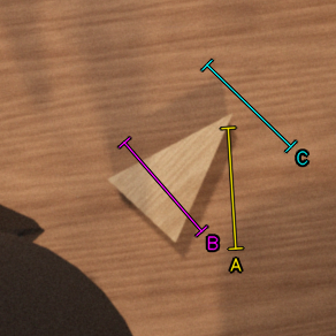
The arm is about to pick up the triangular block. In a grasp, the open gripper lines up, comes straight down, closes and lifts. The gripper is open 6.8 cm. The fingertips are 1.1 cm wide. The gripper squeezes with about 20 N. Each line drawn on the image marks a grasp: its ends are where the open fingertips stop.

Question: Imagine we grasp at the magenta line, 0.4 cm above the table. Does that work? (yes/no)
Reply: yes
